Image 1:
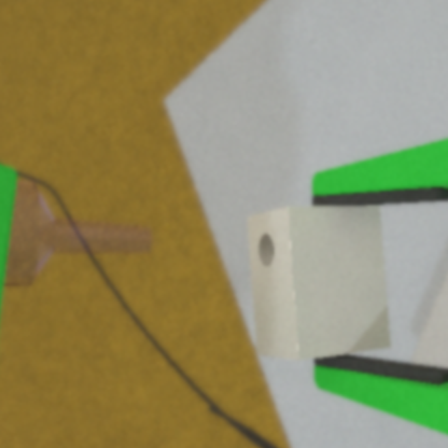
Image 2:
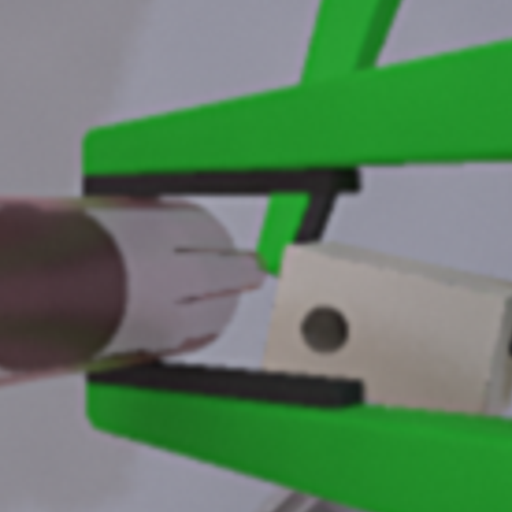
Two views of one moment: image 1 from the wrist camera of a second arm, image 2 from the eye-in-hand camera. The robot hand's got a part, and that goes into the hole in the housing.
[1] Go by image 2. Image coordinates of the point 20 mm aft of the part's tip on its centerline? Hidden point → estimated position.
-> [157, 277]
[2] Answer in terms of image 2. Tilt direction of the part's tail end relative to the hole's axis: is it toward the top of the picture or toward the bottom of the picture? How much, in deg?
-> 1 degree up
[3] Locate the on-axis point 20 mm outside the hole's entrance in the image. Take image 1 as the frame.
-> [163, 254]
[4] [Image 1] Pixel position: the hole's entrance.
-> [266, 250]
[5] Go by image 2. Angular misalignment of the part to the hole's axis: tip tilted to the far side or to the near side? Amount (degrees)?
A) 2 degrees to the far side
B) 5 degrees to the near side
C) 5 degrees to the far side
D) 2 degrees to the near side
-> B
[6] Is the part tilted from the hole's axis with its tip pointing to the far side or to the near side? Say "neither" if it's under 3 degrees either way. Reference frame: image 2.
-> Near side
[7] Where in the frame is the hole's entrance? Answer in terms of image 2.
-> [324, 330]
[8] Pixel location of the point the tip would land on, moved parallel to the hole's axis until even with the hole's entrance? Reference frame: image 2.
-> [323, 260]
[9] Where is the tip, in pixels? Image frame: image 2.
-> [249, 270]
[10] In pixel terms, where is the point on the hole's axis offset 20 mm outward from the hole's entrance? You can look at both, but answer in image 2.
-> [268, 344]
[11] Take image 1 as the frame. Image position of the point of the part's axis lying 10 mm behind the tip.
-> [83, 237]
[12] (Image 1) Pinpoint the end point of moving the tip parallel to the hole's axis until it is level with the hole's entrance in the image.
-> [287, 235]
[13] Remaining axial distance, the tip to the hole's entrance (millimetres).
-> 25.5 mm
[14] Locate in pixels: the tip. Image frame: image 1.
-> [147, 240]
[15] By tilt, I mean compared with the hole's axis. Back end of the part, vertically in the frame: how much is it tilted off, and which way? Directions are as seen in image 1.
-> 5°, up
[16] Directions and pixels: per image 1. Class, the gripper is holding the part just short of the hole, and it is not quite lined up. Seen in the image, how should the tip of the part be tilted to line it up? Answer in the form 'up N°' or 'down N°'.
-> up 5°
